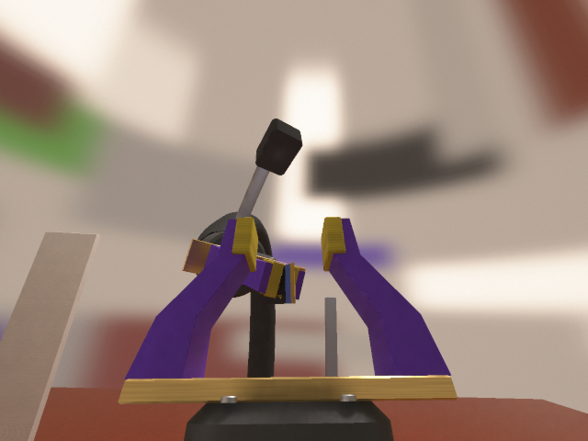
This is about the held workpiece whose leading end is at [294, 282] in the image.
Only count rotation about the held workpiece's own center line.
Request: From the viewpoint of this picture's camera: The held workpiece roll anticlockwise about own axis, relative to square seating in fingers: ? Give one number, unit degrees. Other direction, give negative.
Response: 11

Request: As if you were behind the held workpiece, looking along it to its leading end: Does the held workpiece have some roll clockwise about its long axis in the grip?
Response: Yes

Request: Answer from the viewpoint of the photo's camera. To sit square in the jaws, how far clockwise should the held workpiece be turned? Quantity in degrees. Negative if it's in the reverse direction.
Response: 11
